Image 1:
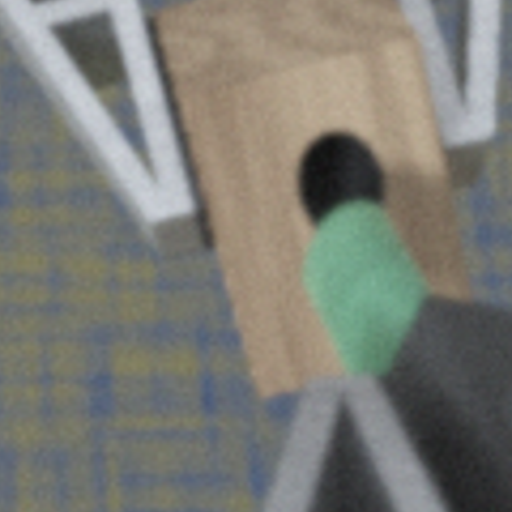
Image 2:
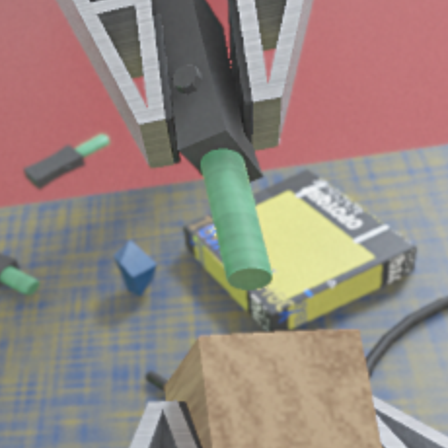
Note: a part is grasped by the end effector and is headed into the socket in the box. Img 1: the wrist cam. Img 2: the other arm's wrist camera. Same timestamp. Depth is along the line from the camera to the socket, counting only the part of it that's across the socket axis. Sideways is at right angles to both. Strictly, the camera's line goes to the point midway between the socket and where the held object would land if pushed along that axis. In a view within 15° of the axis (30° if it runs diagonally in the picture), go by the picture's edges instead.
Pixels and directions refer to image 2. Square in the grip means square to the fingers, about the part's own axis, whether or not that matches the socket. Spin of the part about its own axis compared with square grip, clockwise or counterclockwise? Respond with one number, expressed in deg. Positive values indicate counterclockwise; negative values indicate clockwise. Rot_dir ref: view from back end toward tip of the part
-18
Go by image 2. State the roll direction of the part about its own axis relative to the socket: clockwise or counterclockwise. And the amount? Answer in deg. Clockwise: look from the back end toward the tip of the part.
31° clockwise
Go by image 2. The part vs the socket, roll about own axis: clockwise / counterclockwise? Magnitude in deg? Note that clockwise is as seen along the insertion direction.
31° clockwise
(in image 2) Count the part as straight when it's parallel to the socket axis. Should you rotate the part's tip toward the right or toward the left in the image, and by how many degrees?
Toward the left, 4°
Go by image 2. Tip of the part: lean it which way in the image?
Left
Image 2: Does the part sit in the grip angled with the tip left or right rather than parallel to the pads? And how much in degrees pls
4° right
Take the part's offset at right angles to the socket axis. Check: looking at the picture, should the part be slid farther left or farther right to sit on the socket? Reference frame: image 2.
Farther left
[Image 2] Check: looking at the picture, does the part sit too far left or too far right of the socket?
Too far right
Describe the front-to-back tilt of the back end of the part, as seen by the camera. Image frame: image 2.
Leaning away from the camera
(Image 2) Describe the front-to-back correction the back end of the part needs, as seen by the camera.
Leaning toward the camera
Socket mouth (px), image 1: (341, 186)
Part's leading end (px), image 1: (344, 250)
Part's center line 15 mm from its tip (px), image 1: (404, 364)
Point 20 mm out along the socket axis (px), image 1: (398, 308)
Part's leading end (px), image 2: (250, 279)
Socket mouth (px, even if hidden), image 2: (246, 354)
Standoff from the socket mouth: 11.0 mm
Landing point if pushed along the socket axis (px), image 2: (261, 353)
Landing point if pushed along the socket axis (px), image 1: (316, 187)
